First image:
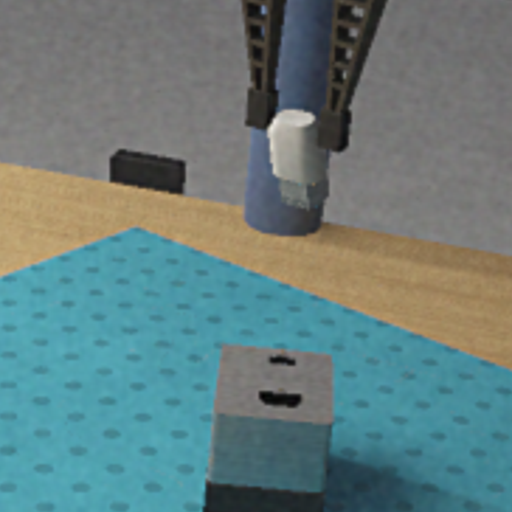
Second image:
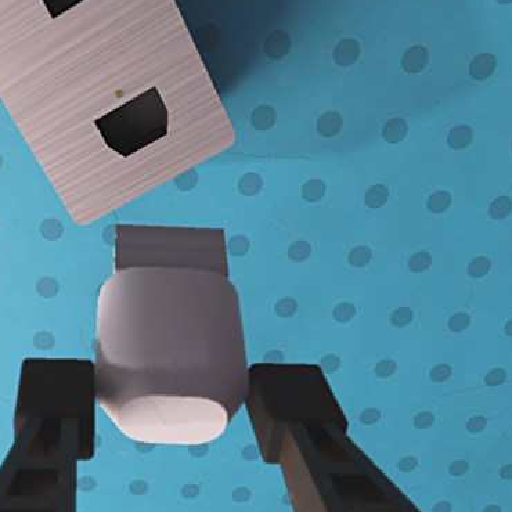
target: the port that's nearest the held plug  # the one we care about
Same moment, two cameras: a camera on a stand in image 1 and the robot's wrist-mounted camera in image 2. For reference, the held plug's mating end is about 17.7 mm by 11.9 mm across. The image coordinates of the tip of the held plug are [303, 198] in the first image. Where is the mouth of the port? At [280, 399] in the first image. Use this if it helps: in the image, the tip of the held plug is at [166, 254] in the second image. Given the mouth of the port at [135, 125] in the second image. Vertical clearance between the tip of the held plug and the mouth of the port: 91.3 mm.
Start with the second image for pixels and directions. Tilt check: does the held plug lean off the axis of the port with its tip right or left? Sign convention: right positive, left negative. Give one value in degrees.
2.6
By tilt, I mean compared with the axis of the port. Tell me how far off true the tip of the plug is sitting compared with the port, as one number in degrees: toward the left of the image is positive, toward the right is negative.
-2.6°
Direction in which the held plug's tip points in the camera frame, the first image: [0.09, 0.76, 0.64]
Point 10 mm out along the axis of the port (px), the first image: [282, 378]
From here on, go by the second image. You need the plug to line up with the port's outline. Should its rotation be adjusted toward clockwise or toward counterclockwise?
It should be adjusted toward counterclockwise.
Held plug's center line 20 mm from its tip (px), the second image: [169, 336]
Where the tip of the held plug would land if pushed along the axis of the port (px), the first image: [280, 400]
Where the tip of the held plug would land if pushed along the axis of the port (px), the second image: [138, 128]
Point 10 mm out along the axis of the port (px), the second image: [137, 134]
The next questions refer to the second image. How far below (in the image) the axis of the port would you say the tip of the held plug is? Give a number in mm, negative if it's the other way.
0.9
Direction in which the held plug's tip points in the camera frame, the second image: [0.04, -0.74, 0.68]
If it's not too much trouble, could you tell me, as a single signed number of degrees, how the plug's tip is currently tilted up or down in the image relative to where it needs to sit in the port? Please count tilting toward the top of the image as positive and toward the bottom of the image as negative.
+16.7°
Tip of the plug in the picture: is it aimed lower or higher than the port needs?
higher
